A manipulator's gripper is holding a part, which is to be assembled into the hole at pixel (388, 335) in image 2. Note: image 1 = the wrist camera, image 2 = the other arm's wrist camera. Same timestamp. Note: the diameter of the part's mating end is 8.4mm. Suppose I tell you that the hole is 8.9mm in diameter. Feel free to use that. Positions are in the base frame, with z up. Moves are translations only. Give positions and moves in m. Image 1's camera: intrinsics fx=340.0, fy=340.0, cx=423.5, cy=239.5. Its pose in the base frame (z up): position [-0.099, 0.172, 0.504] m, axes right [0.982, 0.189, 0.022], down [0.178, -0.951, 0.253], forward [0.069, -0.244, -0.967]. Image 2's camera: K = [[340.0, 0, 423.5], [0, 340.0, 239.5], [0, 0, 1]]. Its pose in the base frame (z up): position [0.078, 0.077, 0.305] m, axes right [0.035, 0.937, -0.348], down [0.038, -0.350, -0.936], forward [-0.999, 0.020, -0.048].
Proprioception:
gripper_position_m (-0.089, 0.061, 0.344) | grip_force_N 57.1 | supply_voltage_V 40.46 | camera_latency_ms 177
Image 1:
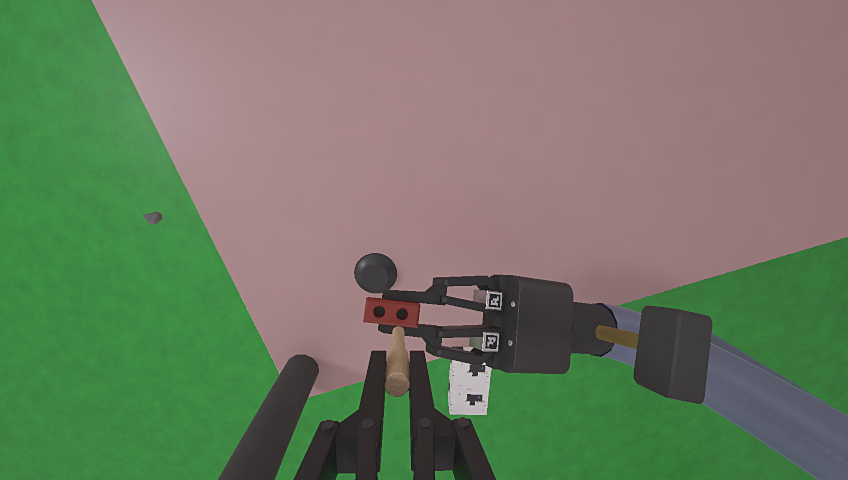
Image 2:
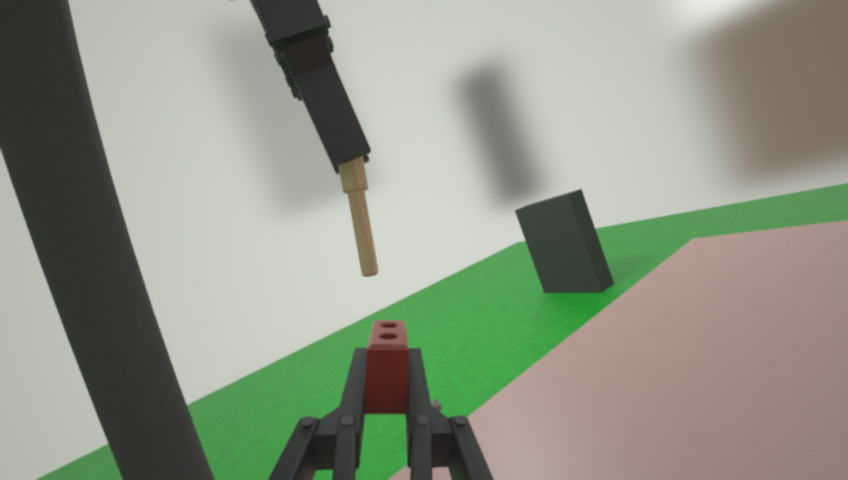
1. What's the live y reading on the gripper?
0.061
